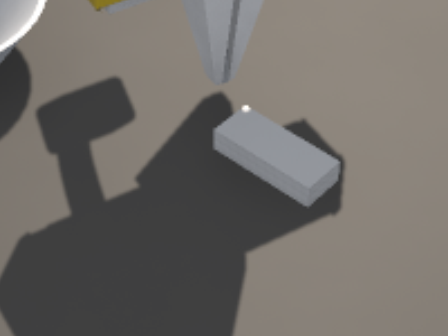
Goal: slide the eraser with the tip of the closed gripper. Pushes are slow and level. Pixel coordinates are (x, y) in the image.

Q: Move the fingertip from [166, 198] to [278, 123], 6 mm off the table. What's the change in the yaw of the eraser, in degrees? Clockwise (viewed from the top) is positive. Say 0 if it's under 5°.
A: 56
